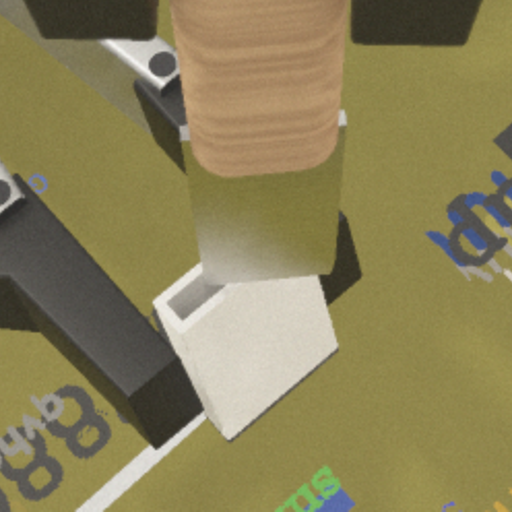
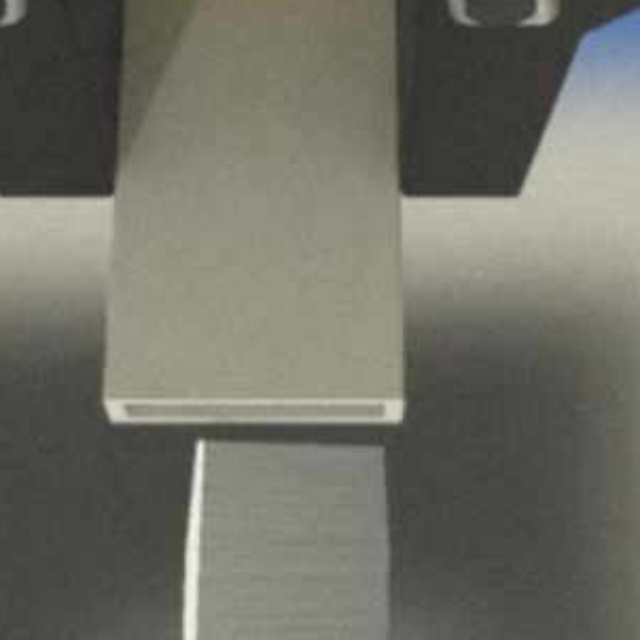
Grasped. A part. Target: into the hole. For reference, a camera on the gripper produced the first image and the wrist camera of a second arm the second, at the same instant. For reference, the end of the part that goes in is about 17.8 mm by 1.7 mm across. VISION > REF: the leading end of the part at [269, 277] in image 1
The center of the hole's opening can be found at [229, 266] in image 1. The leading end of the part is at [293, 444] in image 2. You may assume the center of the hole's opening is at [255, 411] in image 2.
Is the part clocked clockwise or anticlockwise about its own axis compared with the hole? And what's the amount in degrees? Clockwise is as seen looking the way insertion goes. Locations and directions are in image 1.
clockwise, 35°
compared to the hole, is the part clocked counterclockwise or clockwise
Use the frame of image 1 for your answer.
clockwise
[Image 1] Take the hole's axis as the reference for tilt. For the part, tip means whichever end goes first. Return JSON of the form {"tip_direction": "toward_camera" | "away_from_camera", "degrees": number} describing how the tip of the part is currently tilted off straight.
{"tip_direction": "away_from_camera", "degrees": 13}
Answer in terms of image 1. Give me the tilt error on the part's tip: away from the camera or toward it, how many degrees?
Away from the camera, 13°
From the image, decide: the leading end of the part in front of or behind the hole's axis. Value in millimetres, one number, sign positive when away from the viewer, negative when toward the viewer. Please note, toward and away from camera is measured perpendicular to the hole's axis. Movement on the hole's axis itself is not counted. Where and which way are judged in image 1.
-4
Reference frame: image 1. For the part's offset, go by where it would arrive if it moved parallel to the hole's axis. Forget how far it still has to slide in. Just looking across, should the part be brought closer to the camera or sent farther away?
farther away
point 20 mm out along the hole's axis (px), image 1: [205, 202]
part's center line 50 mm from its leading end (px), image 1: [265, 173]
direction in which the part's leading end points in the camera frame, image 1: [-0.01, 0.41, 0.91]
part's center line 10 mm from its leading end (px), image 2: [289, 575]
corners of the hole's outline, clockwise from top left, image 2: [122, 404], [385, 404], [384, 417], [127, 417]
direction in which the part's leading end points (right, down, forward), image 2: [0.02, -0.98, 0.22]
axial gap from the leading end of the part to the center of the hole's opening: 1 mm
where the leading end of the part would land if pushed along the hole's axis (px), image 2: [293, 429]
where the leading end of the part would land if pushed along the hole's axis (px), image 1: [270, 280]
